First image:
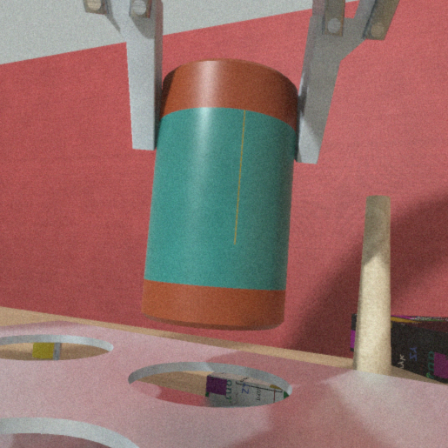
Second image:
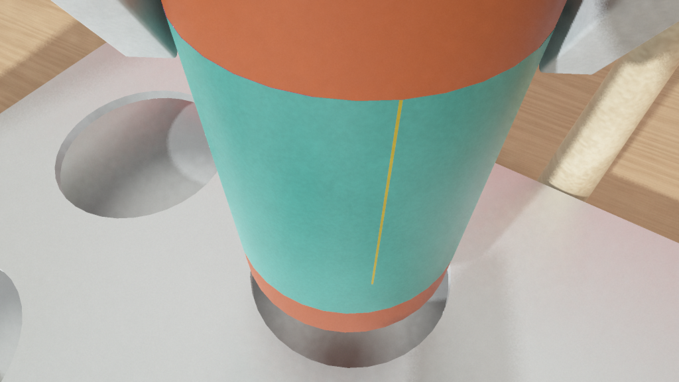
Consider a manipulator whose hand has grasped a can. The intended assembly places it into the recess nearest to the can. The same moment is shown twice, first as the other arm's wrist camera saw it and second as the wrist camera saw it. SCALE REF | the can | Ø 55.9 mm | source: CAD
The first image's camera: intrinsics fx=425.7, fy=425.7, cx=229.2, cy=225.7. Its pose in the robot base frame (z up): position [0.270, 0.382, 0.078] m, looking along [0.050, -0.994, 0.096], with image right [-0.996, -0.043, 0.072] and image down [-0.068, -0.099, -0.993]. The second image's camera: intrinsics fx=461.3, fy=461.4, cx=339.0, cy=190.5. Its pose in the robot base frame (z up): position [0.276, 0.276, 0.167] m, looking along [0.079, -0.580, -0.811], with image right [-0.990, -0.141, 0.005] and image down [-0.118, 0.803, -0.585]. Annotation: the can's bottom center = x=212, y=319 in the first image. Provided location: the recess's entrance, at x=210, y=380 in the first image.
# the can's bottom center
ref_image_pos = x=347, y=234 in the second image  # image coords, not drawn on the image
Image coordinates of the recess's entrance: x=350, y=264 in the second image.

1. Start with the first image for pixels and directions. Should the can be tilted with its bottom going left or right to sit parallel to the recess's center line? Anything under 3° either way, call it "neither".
neither
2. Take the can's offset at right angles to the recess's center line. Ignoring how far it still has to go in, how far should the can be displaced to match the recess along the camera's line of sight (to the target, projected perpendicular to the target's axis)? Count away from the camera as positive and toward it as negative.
+3.0 mm
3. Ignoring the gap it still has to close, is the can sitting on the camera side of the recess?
Yes
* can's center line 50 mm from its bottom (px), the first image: x=222, y=195
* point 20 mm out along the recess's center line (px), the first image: x=214, y=329
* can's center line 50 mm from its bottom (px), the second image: x=354, y=99
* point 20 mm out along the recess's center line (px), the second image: x=352, y=233
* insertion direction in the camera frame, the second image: [-0.01, 0.58, 0.81]
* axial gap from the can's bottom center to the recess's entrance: 24.1 mm
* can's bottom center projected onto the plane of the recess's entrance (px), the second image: x=346, y=273
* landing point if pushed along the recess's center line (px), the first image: x=207, y=382
